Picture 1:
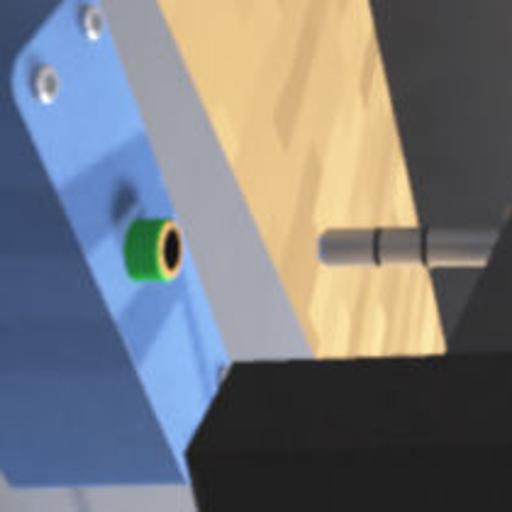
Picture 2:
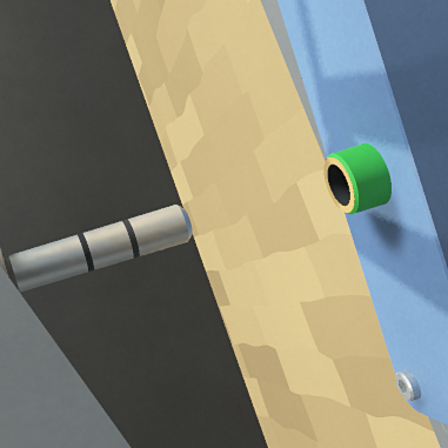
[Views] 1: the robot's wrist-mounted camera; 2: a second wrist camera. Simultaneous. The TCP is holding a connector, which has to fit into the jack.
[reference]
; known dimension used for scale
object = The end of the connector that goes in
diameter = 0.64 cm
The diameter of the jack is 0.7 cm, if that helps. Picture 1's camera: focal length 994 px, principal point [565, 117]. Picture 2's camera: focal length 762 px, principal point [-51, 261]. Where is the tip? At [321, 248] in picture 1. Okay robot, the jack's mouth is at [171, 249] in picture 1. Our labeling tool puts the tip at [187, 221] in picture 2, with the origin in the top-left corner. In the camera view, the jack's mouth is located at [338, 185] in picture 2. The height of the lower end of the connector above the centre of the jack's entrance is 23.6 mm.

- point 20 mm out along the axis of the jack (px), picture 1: [295, 245]
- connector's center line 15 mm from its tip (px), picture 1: [414, 246]
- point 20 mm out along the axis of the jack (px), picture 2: [214, 224]
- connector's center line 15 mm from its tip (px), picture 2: [97, 248]
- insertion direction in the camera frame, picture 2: [0.95, -0.31, -0.09]
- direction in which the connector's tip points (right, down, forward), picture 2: [0.95, -0.29, -0.09]
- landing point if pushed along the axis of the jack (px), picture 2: [332, 174]
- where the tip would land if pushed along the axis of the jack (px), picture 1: [176, 252]
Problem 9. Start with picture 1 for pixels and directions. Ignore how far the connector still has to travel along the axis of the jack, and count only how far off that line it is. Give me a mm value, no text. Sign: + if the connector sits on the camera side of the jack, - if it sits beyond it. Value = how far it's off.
-2.0
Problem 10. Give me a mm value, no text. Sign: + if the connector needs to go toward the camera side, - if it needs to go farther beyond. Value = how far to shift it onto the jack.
2.0
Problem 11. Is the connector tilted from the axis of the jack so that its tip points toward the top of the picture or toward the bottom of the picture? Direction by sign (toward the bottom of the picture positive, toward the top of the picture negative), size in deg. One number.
-1
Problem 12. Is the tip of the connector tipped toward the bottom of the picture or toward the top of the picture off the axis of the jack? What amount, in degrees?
1° up
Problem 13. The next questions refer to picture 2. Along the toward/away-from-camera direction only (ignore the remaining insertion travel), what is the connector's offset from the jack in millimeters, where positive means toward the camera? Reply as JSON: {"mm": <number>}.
{"mm": -1.0}
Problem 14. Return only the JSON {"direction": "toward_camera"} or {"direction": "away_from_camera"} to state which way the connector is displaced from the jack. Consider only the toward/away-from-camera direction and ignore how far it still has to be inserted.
{"direction": "away_from_camera"}
